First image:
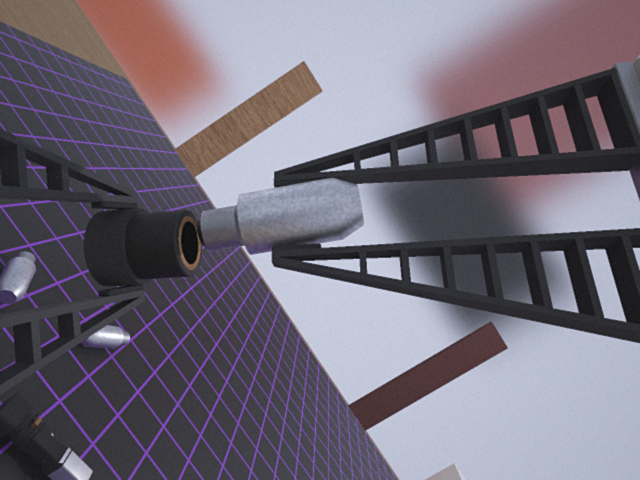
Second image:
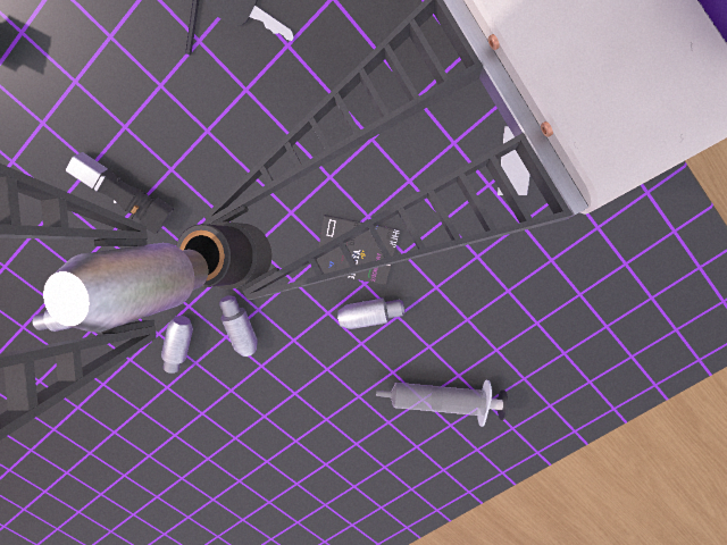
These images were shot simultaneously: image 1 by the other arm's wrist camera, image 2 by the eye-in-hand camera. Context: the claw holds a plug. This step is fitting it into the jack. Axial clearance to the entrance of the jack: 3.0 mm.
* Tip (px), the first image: x=202, y=232
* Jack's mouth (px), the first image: x=190, y=242
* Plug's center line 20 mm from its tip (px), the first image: x=265, y=221
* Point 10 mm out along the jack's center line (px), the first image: x=222, y=240
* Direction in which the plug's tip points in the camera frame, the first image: [-0.98, 0.16, 0.07]
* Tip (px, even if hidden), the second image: x=193, y=268
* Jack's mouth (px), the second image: x=201, y=255
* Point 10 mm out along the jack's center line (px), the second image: x=182, y=256
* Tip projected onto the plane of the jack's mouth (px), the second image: x=199, y=268
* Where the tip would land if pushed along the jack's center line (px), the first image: x=192, y=232
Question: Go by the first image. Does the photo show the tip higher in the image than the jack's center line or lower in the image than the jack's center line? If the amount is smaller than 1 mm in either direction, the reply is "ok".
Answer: Higher
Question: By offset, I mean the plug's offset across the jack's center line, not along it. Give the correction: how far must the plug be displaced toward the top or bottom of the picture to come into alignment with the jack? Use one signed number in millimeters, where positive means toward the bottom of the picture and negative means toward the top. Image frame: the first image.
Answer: +3.0 mm
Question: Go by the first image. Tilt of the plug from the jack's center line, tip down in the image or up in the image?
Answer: Down
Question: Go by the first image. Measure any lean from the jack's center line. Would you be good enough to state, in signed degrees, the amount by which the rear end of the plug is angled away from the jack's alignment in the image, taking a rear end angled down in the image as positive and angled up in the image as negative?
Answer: -5°
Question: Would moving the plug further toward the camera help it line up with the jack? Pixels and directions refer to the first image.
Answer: Yes
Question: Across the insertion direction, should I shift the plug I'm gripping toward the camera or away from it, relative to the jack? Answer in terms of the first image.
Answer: I should shift it toward the camera.
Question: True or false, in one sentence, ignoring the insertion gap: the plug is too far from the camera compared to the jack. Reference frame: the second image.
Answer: True, it is too far from the camera.
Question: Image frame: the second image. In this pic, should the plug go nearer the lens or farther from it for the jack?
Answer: Nearer
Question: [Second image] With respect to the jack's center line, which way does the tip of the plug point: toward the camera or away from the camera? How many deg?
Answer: 0°
